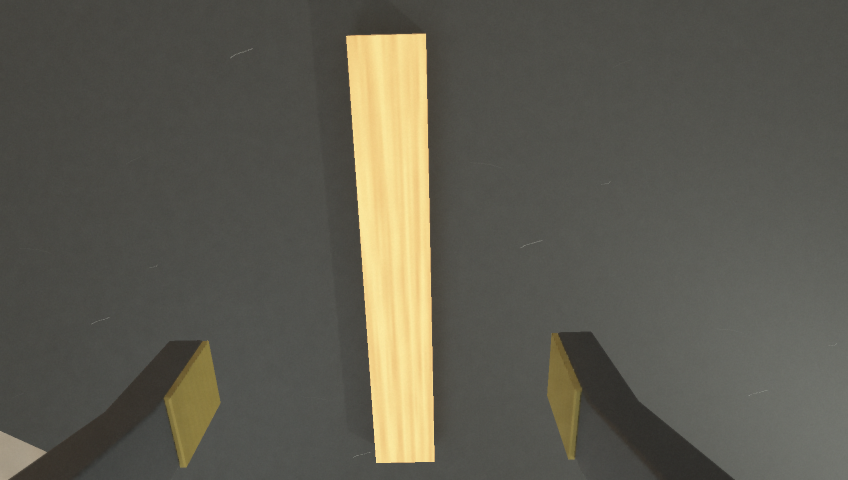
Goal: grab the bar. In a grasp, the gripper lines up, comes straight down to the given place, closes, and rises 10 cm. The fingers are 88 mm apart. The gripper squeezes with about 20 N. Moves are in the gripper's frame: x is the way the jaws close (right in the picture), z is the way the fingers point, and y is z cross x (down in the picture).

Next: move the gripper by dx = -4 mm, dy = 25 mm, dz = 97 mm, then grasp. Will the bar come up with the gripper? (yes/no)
no
